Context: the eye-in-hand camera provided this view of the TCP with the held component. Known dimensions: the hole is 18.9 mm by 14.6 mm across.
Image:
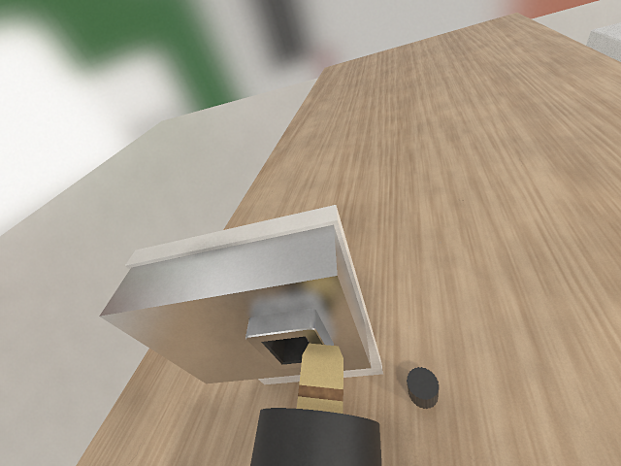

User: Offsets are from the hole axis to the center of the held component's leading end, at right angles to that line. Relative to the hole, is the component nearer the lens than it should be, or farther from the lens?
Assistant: Nearer

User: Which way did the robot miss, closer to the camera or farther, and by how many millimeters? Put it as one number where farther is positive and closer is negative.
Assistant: -5 mm

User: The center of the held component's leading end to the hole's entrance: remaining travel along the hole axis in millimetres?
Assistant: 1 mm

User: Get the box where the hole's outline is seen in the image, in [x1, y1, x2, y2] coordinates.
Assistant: [263, 337, 319, 363]

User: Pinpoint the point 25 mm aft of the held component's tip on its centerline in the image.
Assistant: (317, 442)

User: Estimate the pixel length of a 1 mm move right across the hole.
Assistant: 2.8

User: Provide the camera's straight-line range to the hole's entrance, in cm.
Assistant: 10.6 cm

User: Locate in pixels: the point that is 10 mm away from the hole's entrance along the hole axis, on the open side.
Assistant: (290, 381)

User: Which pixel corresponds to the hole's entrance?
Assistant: (292, 351)

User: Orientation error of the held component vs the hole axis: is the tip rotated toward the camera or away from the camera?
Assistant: Toward

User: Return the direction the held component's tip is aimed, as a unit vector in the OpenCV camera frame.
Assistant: [0.09, -0.77, 0.63]

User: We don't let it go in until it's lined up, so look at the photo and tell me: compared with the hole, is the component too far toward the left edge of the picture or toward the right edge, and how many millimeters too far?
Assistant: Toward the right edge, 11 mm

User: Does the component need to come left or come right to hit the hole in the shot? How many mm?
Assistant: Left, 11 mm

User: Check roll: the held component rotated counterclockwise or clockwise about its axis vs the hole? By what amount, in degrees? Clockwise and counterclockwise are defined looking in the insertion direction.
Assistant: Clockwise, 17 deg

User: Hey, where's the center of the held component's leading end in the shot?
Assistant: (323, 350)

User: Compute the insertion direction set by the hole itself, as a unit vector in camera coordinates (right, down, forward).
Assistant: [0.02, -0.68, 0.73]

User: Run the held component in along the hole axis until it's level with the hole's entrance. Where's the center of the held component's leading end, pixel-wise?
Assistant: (322, 346)
